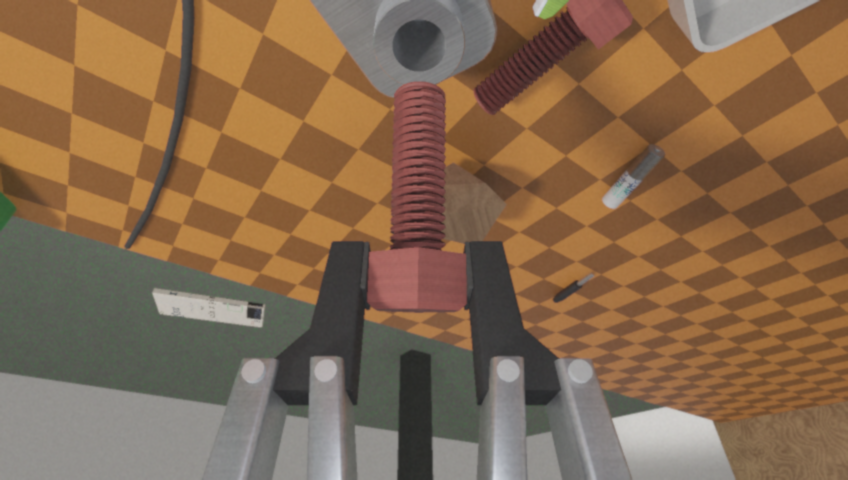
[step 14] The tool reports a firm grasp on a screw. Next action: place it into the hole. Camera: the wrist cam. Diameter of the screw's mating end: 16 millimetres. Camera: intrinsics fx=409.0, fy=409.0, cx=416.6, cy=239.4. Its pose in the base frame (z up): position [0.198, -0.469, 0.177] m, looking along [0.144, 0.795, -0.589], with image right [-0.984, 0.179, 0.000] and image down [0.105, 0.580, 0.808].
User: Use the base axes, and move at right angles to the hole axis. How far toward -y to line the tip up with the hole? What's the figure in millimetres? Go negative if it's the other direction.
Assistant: 4
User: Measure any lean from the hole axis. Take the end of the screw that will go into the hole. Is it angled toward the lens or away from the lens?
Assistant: Toward the lens
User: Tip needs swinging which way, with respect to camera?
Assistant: Away from the camera.
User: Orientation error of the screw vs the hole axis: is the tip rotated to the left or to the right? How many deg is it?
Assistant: Right, 1 degree
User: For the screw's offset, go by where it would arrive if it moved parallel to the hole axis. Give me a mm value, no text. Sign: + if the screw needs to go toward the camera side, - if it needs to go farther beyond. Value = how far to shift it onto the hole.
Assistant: 4
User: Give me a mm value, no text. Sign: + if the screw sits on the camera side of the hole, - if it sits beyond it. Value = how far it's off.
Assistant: -4
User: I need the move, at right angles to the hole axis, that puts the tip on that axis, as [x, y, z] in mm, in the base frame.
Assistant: [-0.6, -4.2, 0.0]
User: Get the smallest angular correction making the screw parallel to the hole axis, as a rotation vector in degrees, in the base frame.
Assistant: [23, -5, 0]
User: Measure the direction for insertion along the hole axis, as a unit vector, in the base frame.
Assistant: [0.00, 0.00, -1.00]
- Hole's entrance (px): (419, 46)
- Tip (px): (420, 95)
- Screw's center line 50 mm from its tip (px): (417, 259)
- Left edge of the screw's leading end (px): (396, 95)
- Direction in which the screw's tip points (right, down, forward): [0.02, -0.98, 0.22]
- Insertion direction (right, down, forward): [0.00, -0.81, 0.59]
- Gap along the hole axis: 20 mm
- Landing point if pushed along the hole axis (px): (419, 59)
